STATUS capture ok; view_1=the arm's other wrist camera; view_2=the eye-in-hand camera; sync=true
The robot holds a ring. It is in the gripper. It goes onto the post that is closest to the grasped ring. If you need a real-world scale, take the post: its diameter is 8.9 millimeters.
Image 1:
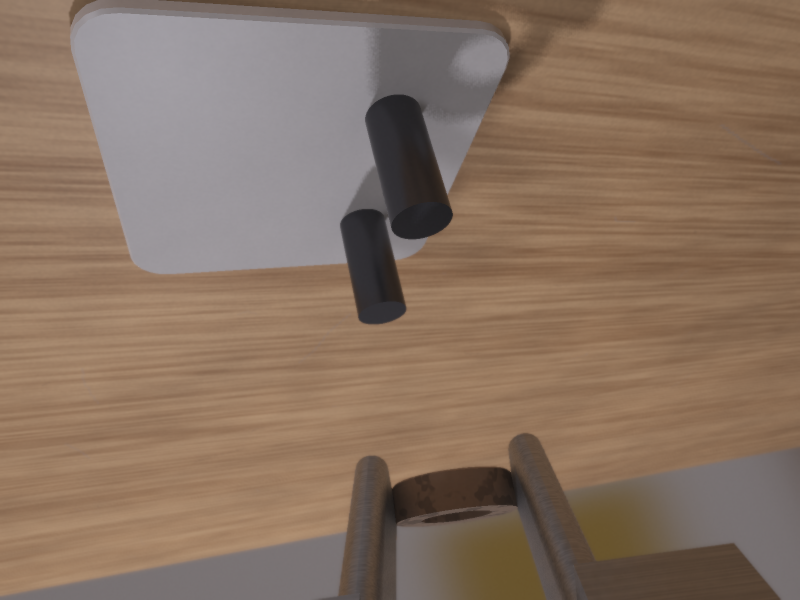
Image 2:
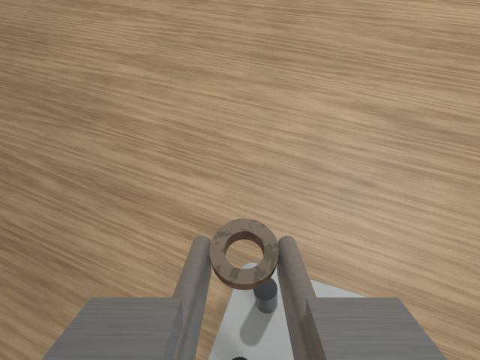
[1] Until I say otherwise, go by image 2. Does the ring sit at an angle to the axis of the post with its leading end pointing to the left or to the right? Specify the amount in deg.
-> Left, 5°
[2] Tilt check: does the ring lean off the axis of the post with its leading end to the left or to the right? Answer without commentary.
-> Left
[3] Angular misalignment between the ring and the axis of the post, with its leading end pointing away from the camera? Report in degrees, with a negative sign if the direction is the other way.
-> 1
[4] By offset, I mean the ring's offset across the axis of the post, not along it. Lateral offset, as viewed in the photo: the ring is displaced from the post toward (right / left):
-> Left
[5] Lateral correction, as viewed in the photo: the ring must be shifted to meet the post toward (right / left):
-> Right
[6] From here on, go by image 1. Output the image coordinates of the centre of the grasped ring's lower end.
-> (451, 479)
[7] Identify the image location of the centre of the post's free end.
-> (382, 313)
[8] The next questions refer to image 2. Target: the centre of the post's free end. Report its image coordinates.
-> (265, 288)
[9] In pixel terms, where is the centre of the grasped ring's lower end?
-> (244, 257)
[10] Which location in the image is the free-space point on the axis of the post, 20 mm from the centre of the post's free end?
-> (262, 269)
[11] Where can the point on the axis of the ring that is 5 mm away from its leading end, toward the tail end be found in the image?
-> (244, 250)
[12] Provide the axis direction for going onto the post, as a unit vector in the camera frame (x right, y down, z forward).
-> [0.09, 0.57, 0.82]
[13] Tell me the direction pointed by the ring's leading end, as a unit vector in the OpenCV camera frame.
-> [0.00, 0.56, 0.83]
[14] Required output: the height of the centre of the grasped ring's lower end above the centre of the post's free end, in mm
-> 30.8 mm
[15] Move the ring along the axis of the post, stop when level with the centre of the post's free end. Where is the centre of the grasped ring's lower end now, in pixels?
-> (251, 288)
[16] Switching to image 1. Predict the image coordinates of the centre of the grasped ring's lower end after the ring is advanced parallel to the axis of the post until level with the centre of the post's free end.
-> (408, 306)
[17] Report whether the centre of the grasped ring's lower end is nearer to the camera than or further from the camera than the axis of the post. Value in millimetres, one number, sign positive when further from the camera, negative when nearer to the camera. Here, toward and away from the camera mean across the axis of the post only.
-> -0.1
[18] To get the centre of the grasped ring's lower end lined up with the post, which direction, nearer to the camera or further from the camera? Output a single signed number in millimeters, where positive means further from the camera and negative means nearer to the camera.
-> 0.1
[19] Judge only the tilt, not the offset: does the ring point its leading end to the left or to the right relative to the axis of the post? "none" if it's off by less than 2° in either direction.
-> Right
